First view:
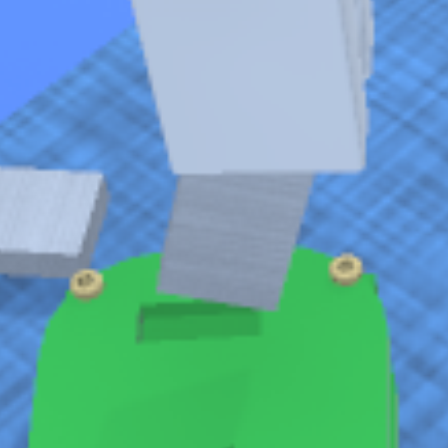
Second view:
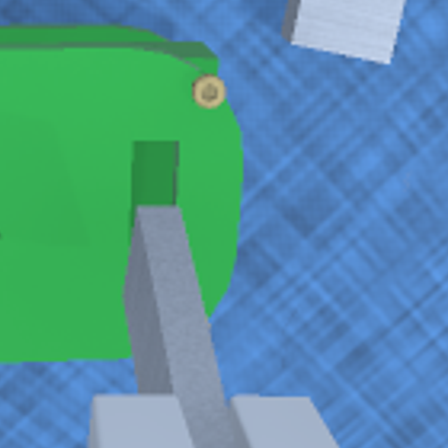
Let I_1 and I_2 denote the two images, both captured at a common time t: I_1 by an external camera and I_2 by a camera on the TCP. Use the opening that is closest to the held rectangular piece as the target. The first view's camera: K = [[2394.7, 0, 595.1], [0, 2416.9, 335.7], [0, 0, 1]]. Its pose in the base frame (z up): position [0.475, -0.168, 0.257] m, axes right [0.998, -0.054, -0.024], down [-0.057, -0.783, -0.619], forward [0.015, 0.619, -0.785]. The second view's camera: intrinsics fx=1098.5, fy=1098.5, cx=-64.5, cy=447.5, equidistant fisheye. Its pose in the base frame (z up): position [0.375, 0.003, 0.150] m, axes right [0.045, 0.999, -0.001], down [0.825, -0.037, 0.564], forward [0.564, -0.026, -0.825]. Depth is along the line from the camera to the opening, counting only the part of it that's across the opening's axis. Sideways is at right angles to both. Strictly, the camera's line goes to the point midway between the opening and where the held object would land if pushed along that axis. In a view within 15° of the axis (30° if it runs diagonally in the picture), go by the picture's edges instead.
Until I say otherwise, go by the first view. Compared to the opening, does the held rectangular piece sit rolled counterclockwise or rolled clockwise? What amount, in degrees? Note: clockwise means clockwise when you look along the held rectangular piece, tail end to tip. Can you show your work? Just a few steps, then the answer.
Across its tip, its midline runs from [158, 275] to [277, 295]
Matched to the opening, that would run from [158, 277] to [277, 293]
So it's rolled about 3° clockwise
Answer: clockwise, 3°

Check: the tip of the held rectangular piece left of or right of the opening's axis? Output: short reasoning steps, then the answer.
Tip at [218, 285], opening at [199, 320]
Gap along the axis ≈ 9.0 mm
Pushed straight in, it lands at [228, 329]
Its miss has a component of 26.2 px right
Scale that way ≈ 7.8 px/mm
Offset = 26.2 / 7.8 = 3.4 mm
Answer: right

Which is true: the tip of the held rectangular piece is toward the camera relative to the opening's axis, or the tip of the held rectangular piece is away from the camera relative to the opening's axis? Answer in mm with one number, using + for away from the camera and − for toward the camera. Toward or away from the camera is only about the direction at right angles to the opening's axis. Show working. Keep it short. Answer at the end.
The first view: tip at [218, 285], opening at [199, 320]
The second view: tip at [150, 252], opening at [153, 198]
Let g be the gap along the axis, d the offset away from the first view's camera, and s the offset to the right in the first view
s ≈ 3.4 mm
In the first view it looks 3.7 mm out along the axis: 0.64 g + 0.77 d - 0.01 s = 3.7
In the second view it looks -3.4 mm across the axis (right is positive): 0.97 d - 0.23 s = -3.4
Solving: g = 9.1 mm, d = -2.7 mm
Answer: -2.7

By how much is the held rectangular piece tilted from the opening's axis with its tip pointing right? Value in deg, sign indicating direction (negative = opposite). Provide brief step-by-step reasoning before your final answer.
Tip at [218, 285]
20 mm back along its center line: [244, 182]
If it were straight, that would be at [193, 178]
The difference has a component of 48.0 px right
At about 8.41 px/mm, that's 48.0 / 8.41 = 5.7 mm
Its tail end leans asin(5.7 / 20) = 17° that way, so its tip points left
Answer: -17

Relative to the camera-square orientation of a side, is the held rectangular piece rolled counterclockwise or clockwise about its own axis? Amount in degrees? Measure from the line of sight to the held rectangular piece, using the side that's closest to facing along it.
counterclockwise, 6°
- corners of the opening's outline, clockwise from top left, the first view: [139, 304], [261, 297], [260, 335], [136, 342]
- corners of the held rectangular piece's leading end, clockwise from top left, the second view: [136, 205], [179, 207], [162, 295], [122, 295]
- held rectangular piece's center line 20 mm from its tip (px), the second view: [173, 368]
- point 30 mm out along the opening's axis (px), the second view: [201, 299]
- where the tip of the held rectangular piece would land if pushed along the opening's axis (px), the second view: [138, 225]

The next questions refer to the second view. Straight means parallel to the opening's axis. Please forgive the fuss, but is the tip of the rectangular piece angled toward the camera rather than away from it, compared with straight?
Yes
